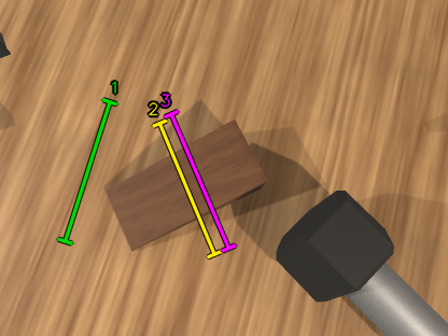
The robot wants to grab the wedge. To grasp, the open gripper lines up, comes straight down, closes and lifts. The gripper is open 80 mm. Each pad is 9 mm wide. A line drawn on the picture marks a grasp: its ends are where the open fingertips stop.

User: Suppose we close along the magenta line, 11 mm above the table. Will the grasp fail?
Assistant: No
